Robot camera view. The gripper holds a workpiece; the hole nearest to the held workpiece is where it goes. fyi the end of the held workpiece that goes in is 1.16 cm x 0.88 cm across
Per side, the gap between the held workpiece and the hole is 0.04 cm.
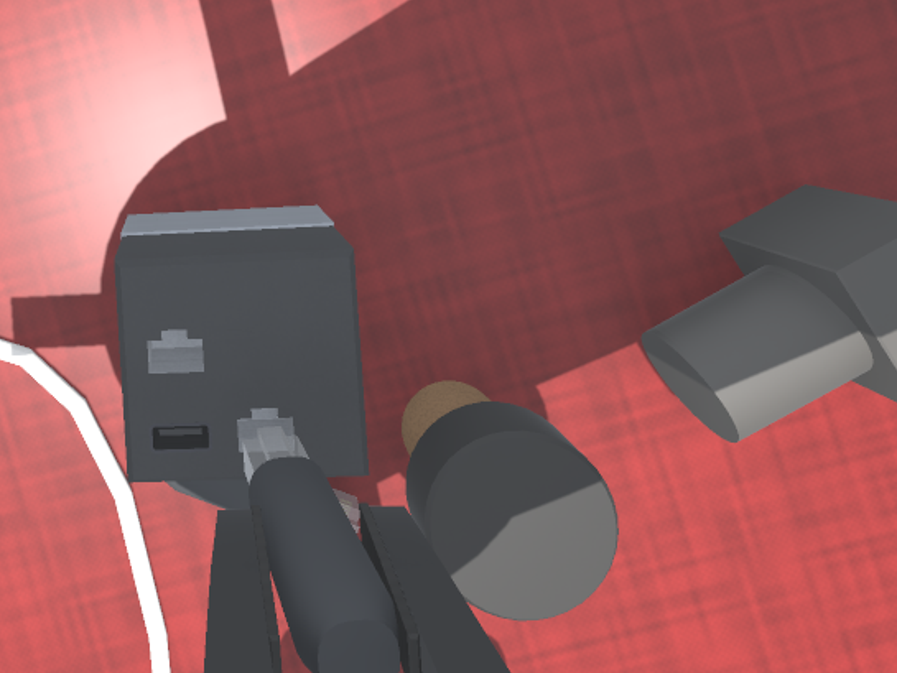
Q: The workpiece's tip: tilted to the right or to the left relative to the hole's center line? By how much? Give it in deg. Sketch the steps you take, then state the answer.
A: Tip at [270, 452]
50 mm back along its center line: [346, 629]
If it were straight, that would be at [310, 633]
The difference has a component of 35.9 px to the right
At about 6.99 px/mm, that's 35.9 / 6.99 = 5.1 mm
Its tail end leans asin(5.1 / 50) = 6° that way, so its tip points to the left
=> left, 6 degrees

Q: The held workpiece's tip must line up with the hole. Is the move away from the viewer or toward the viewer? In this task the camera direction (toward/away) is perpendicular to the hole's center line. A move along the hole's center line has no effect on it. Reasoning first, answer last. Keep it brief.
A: Tip at [270, 452], hole at [265, 434]
Gap along the axis ≈ 9.0 mm
Pushed straight in, it lands at [266, 431]
Its miss has a component of 3.0 px toward the viewer
Scale that way ≈ 4.56 px/mm
Offset = 3.0 / 4.56 = 0.7 mm
=> away

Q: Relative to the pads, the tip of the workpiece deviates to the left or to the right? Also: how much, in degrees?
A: left, 7 degrees

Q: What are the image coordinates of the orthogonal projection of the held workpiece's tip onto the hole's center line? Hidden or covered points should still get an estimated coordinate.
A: [270, 456]
